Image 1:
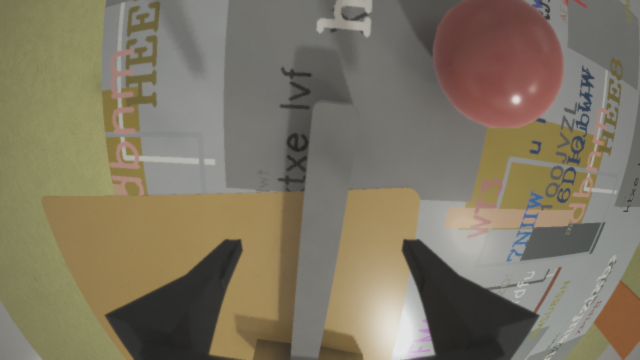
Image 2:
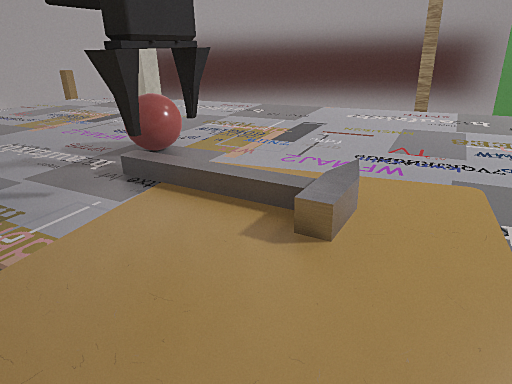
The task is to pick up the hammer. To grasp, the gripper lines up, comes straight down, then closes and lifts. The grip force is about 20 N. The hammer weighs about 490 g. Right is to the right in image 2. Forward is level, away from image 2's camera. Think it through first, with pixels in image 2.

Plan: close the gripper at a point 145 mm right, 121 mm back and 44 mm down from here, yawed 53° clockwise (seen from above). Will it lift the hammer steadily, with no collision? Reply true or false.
Open fingertips: [298, 231] and [404, 217]
Their height above the table: 9 mm
Way in: clear.
The fingers overlap it by 17 mm from their tips.
They meet a corner or a slope.
That's too steep for friction to hold.
Answer: false
